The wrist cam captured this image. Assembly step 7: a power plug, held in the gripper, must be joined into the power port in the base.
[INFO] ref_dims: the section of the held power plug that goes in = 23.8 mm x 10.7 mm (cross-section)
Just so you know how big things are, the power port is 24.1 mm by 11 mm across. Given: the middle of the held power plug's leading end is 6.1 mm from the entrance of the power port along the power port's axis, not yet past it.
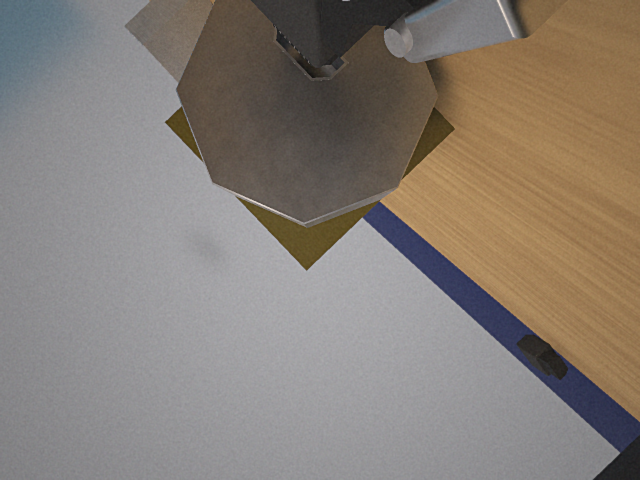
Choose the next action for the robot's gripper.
It's lined up and straight, so push it straight in.

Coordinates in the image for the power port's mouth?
(306, 47)

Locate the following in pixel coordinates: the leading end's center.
(305, 34)

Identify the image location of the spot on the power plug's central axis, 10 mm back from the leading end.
(303, 8)

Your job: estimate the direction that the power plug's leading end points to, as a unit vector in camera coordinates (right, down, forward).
[0.00, 0.00, 1.00]

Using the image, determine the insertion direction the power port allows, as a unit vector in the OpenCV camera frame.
[0.00, 0.00, 1.00]

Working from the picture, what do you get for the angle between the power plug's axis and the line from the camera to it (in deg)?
35

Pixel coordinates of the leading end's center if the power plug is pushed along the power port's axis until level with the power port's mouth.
(306, 47)

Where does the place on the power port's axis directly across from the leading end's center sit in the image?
(305, 34)

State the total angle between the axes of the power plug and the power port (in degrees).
0

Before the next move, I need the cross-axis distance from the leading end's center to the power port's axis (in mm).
0.1
